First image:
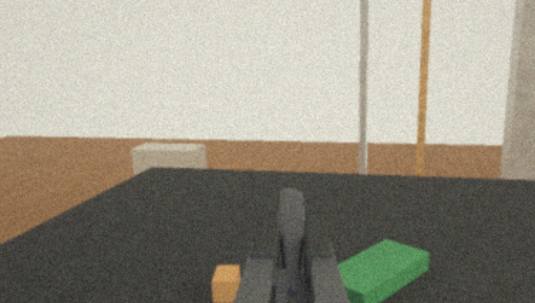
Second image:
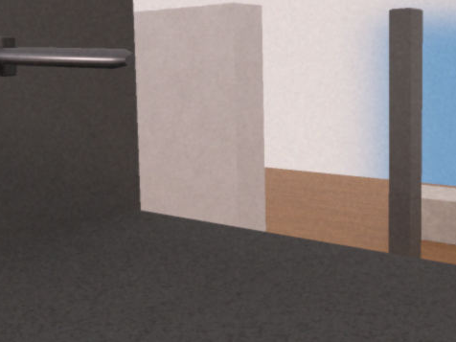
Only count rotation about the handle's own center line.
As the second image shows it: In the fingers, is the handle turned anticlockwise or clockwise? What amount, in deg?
15° anticlockwise
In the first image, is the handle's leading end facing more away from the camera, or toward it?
Away
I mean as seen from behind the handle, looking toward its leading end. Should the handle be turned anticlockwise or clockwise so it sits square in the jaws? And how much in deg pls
15° anticlockwise
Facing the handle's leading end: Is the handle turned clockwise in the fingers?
No
